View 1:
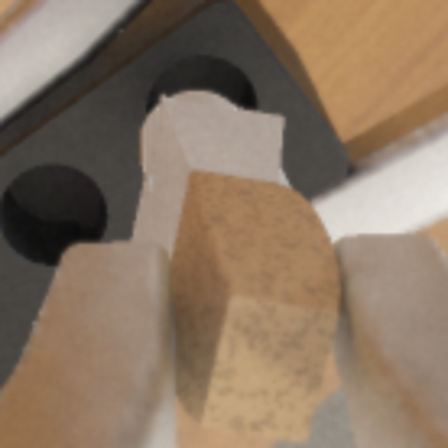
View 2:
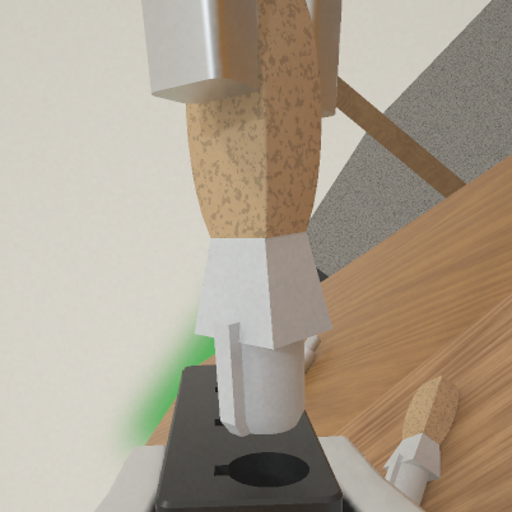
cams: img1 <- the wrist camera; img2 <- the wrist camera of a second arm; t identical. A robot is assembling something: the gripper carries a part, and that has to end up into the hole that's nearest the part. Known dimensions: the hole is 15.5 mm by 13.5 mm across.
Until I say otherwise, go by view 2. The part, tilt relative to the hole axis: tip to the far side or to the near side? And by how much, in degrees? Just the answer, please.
Far side, 2°

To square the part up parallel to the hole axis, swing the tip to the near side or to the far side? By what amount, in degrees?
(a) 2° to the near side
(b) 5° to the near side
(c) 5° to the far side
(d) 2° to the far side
a

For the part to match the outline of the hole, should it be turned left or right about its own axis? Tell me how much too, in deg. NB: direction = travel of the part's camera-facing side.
Left, 42°

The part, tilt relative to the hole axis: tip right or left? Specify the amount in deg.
Right, 1°

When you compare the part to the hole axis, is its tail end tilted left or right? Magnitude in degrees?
Left, 1°

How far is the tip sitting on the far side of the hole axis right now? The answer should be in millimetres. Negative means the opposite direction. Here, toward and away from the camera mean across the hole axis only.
2.0

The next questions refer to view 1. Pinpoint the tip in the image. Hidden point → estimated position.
[192, 137]

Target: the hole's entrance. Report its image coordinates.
[202, 109]

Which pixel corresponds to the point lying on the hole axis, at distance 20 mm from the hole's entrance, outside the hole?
[213, 163]

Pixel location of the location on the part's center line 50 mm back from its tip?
[252, 320]

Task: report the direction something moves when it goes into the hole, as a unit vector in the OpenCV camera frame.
[-0.02, -0.29, 0.96]

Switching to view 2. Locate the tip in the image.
[265, 421]

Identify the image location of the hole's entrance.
[267, 468]

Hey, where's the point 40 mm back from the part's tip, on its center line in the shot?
[254, 158]

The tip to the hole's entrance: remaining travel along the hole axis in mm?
7.5 mm

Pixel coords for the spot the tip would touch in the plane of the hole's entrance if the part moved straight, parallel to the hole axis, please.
[266, 463]

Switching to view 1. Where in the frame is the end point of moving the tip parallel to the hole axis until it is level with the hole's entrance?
[188, 118]
